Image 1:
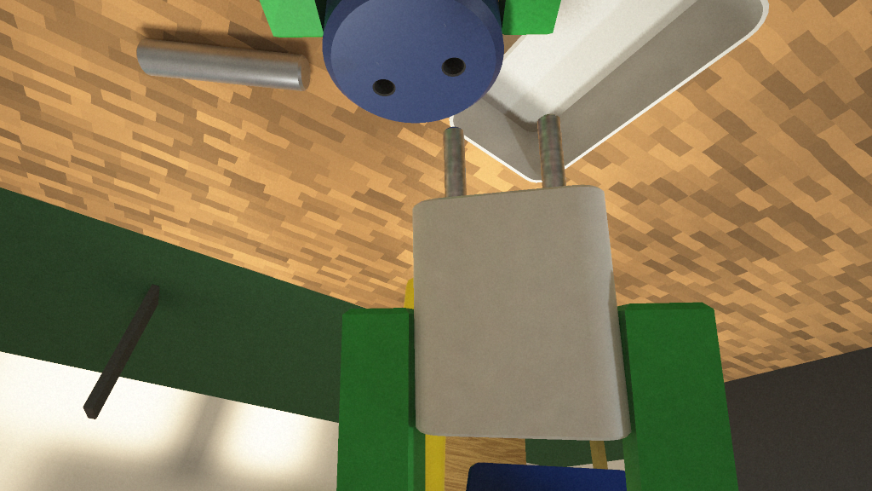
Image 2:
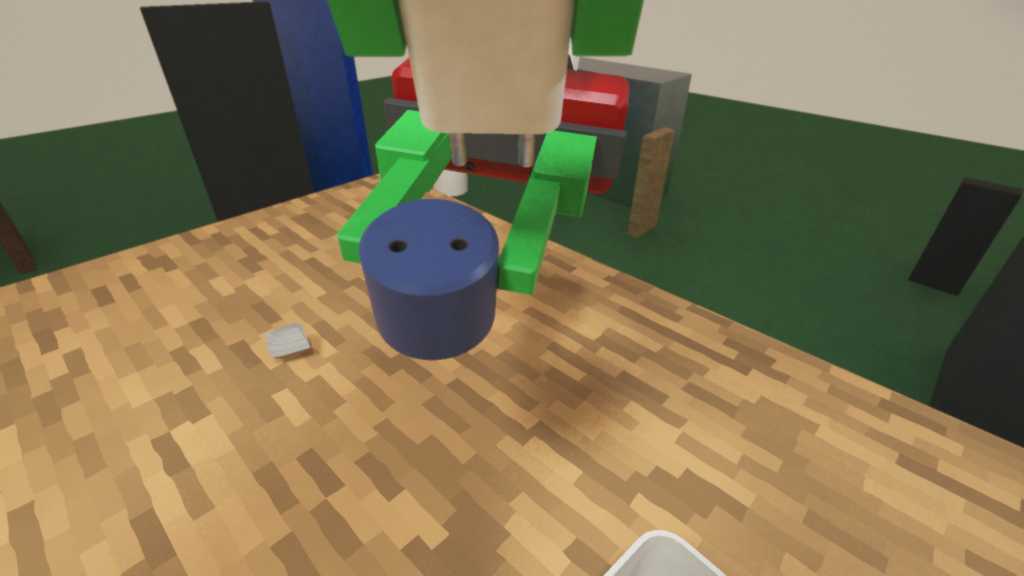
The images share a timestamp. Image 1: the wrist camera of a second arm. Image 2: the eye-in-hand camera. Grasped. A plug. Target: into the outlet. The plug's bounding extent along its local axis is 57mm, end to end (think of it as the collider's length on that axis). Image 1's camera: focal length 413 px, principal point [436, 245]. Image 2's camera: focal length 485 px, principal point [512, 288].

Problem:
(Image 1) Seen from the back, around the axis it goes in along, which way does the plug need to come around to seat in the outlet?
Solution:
Counterclockwise
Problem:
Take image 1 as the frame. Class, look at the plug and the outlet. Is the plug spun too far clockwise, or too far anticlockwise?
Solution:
clockwise
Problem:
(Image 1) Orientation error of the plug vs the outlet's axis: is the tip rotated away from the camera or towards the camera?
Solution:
towards
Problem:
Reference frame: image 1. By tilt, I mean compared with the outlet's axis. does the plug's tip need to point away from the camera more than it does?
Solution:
yes
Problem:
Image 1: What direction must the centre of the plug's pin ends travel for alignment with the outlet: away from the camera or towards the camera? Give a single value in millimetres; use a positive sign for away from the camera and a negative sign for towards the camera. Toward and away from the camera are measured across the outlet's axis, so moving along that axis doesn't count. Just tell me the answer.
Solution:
11.2
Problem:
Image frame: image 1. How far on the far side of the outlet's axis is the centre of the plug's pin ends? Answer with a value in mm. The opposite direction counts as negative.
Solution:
-11.2
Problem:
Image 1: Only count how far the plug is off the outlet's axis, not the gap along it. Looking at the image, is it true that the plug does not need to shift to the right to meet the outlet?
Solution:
Yes
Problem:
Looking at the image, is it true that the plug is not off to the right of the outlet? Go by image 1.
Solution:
No
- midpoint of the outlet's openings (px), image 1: [417, 77]
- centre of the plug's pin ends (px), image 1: [499, 124]
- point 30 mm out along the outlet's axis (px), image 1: [419, 178]
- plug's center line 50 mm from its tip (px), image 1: [515, 384]
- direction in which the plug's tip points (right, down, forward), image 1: [-0.03, -0.98, 0.20]
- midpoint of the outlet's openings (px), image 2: [428, 244]
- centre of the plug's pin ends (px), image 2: [492, 162]
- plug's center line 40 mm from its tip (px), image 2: [488, 27]
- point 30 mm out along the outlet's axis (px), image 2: [420, 163]
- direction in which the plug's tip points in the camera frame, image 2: [-0.01, 0.51, 0.86]
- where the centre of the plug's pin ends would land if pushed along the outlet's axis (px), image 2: [490, 229]
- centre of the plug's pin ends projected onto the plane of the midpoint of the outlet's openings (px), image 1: [489, 33]
